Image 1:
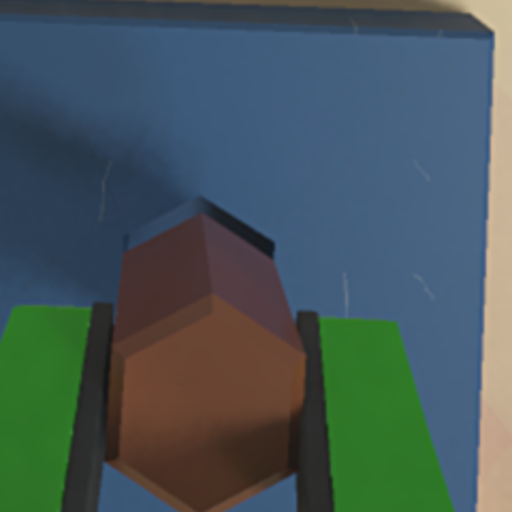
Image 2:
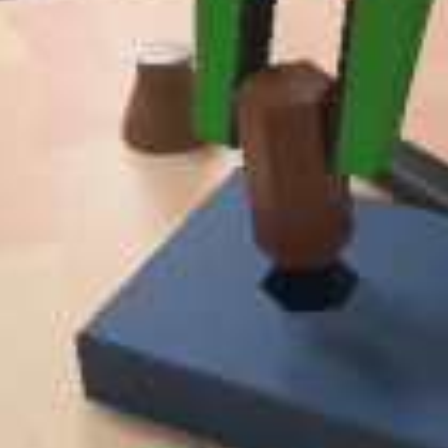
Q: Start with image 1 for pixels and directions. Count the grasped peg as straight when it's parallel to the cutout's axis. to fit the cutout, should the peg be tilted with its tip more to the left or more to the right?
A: right
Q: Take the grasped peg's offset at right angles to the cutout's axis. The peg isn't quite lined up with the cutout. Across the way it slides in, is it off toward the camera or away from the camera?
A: toward
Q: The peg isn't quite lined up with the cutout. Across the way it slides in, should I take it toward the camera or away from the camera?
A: away
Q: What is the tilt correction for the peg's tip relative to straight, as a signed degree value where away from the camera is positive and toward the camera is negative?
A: -5°
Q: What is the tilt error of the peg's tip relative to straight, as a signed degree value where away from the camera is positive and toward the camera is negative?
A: +5°
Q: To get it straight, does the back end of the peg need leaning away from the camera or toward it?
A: Away from the camera
